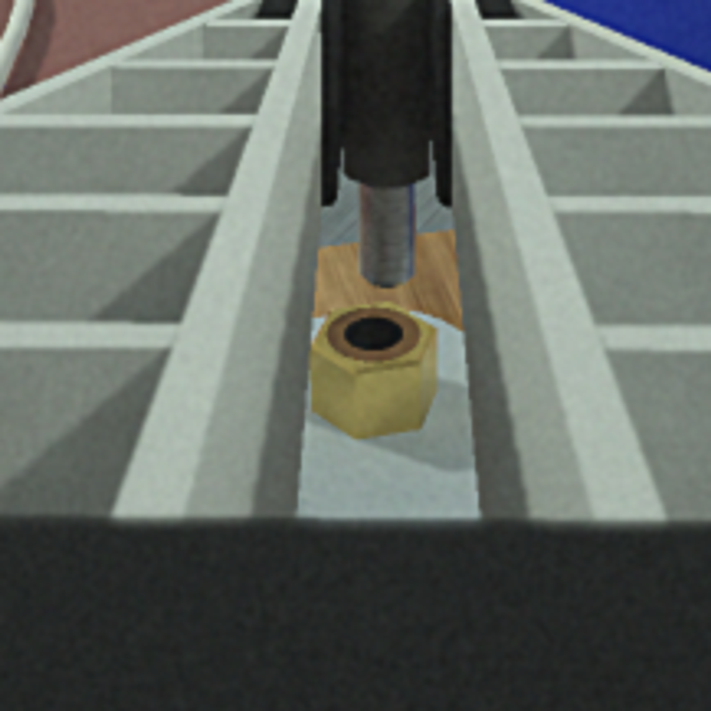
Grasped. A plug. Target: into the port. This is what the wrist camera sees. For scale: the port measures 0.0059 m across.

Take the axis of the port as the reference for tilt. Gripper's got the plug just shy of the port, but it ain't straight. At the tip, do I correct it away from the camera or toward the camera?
Away
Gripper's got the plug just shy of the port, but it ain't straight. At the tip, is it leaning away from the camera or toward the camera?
Toward
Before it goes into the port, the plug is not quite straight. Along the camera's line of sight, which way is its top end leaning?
Away from the camera
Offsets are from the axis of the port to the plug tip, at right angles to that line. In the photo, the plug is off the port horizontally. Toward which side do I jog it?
The left side
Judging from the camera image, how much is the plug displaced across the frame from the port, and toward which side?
1.4 mm toward the right
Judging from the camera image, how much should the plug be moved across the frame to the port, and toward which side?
1.4 mm toward the left
